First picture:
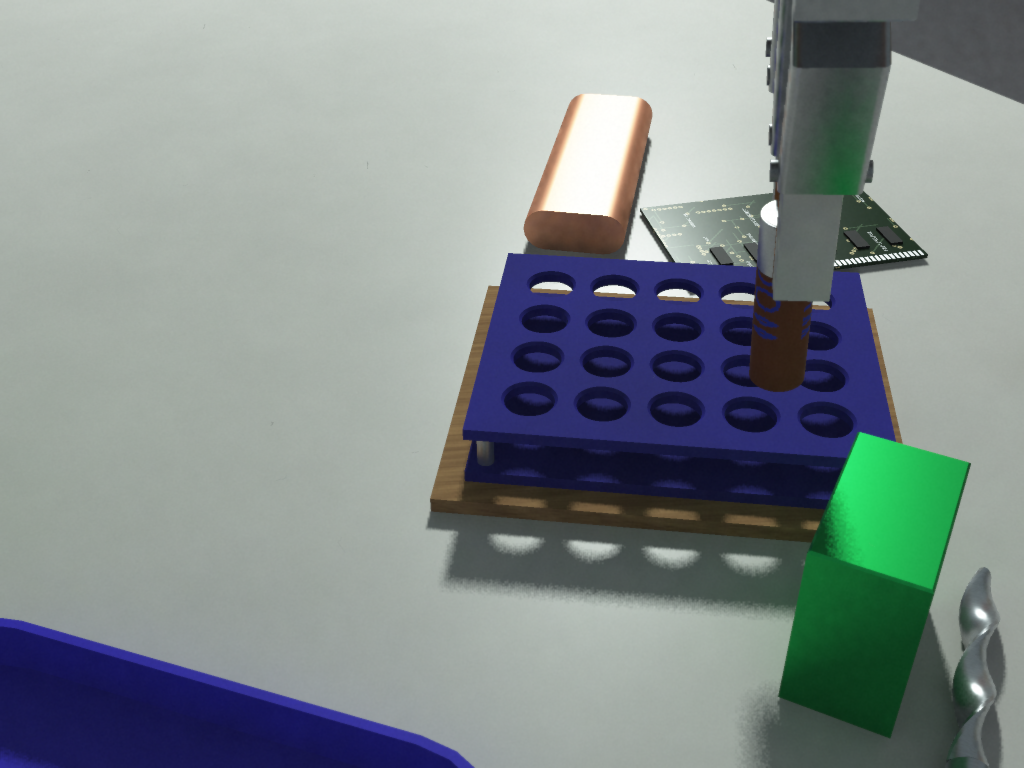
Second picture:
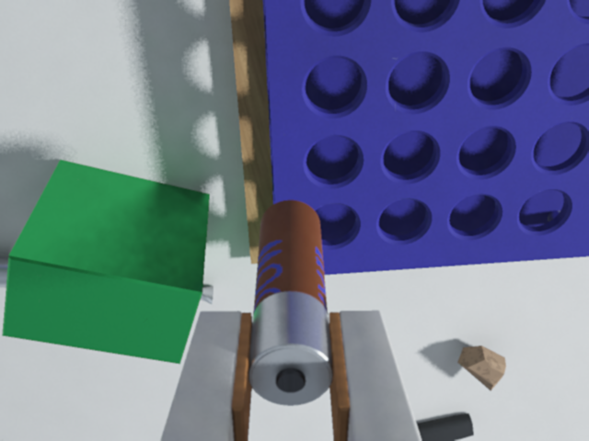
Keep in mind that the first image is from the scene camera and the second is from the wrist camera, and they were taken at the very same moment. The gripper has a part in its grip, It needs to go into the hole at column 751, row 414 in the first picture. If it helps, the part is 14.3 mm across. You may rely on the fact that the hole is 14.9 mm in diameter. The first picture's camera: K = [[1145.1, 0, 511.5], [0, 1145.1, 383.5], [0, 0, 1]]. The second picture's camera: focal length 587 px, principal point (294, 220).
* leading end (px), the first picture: (776, 375)
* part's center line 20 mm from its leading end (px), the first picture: (781, 314)
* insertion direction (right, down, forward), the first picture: [0.01, 0.80, 0.60]
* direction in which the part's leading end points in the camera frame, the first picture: [0.08, 0.76, 0.65]
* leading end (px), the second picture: (290, 225)
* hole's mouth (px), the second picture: (333, 162)
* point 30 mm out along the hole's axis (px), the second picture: (351, 223)
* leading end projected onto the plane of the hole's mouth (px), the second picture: (283, 176)
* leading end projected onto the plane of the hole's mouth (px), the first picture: (765, 445)
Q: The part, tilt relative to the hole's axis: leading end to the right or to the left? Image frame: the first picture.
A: right
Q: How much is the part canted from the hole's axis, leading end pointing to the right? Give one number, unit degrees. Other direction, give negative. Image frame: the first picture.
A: 3
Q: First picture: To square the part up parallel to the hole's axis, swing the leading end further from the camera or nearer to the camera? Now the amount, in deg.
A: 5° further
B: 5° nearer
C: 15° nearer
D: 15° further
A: B
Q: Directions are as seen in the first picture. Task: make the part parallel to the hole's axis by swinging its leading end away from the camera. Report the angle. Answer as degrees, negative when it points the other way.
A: -5
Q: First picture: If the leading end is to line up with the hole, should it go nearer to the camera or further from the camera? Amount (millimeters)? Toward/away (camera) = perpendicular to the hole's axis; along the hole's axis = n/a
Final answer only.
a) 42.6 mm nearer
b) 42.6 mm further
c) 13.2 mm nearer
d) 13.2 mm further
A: d
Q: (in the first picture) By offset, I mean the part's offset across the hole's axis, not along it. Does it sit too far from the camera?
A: No.
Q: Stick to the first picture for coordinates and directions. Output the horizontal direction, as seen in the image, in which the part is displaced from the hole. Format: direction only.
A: right
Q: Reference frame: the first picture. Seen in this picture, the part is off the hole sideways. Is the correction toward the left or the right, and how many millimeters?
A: Toward the left, 5.2 mm
